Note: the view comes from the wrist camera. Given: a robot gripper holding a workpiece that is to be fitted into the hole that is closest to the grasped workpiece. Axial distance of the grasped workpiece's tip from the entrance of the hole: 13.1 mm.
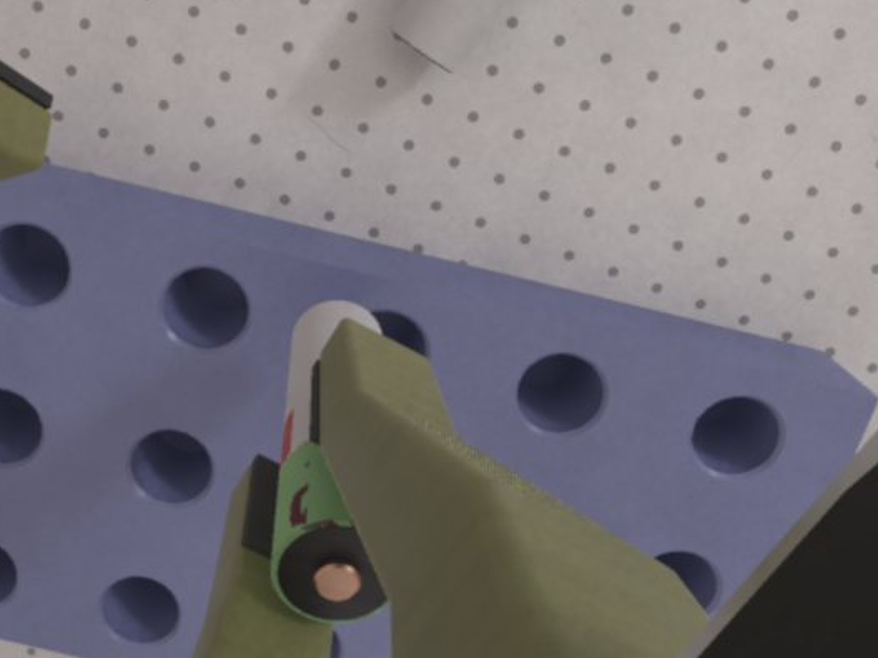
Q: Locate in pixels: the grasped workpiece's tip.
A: [337, 339]
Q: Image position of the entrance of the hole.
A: [383, 353]
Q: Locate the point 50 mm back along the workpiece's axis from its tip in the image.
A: [337, 575]
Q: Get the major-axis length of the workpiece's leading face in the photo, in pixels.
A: 89 px
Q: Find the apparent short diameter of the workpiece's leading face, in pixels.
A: 78 px
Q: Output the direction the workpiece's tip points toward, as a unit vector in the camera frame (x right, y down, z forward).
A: [0.01, -0.36, 0.93]
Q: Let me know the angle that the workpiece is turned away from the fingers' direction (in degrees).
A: 3.1°
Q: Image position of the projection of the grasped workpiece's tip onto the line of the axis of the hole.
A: [384, 386]
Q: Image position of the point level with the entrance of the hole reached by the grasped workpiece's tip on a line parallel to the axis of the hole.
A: [339, 309]
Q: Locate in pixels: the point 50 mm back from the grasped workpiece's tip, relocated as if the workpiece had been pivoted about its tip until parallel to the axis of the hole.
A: [320, 527]
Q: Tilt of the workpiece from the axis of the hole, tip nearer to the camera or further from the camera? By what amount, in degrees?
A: nearer, 6.9°
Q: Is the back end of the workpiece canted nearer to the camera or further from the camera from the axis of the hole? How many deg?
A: further, 6.9°
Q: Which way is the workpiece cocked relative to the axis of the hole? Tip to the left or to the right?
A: left
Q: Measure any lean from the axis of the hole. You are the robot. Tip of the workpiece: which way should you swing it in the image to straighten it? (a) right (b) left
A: a
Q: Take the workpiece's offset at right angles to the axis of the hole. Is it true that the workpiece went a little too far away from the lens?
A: No
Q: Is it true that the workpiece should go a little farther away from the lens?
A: Yes
